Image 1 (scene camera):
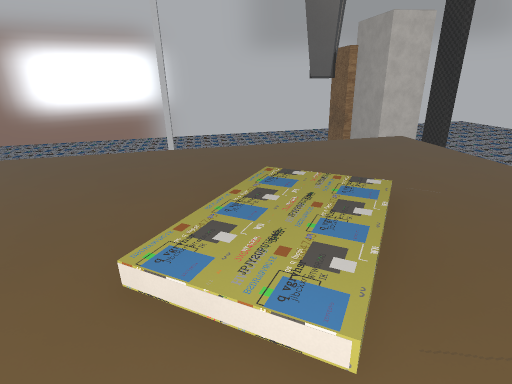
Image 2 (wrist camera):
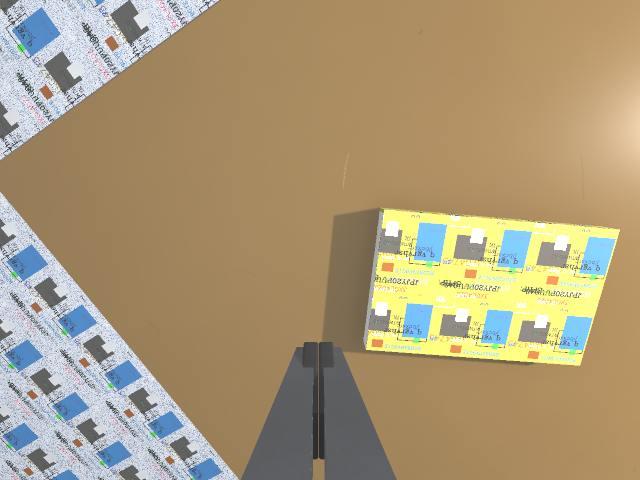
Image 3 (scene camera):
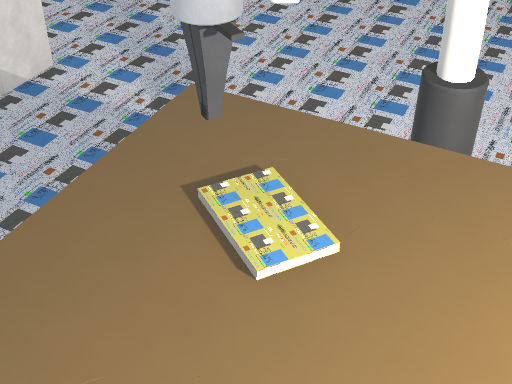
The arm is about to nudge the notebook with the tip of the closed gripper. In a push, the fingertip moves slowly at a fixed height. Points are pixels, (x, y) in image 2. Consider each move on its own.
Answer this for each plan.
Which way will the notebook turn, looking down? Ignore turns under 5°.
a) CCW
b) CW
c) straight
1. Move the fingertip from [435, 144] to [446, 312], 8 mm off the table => a
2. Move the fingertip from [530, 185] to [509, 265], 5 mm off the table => b
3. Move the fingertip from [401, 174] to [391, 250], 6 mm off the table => a
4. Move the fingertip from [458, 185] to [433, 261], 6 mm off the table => a
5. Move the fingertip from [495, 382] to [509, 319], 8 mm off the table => a
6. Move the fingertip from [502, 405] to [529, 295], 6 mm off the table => a
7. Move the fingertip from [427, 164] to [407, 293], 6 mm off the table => a
